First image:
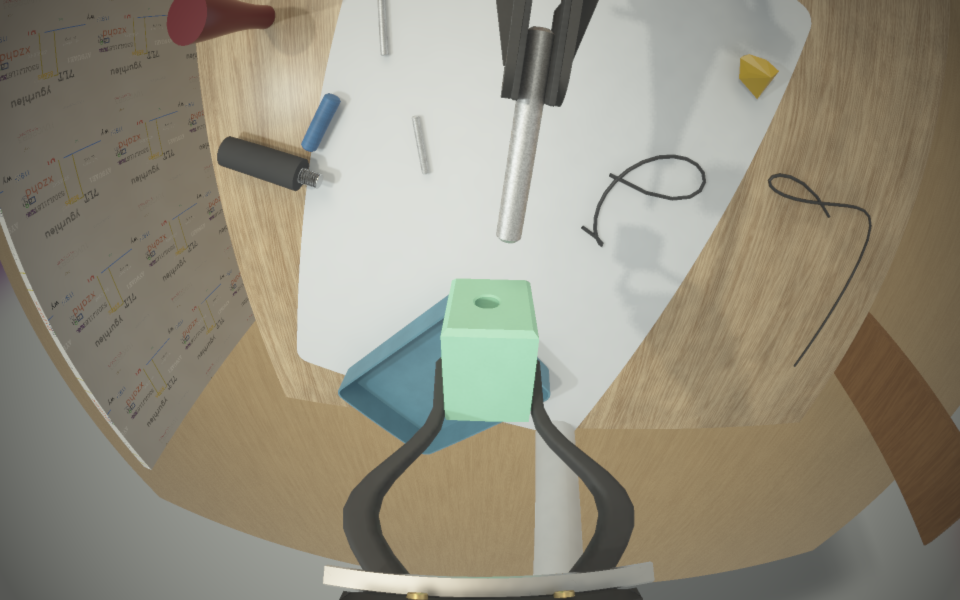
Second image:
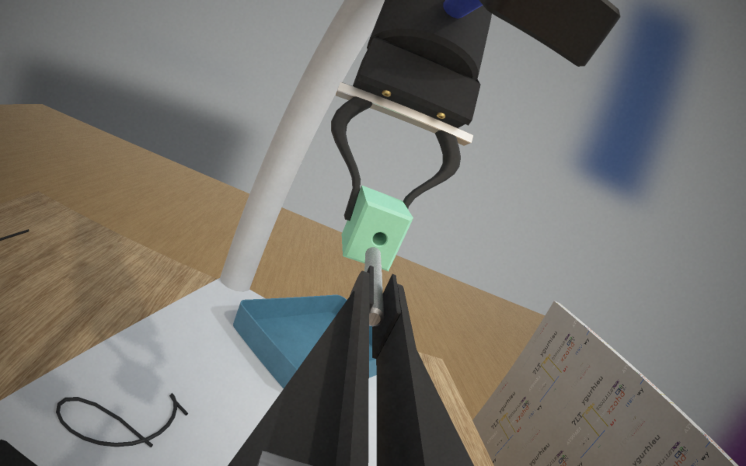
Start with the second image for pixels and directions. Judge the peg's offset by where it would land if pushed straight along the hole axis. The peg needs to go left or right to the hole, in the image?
Right
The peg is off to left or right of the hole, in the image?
Left
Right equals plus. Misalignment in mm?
-4.8 mm
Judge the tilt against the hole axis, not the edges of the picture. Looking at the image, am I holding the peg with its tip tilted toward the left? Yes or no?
No
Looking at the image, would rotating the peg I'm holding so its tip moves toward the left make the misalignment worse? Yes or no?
No
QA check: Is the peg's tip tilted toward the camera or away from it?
The tip is tilted 4.2° away from the camera.
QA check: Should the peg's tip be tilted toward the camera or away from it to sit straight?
The tip should be tilted 4.2° toward the camera.
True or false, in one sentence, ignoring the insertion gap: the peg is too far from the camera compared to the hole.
False, it is not too far from the camera.
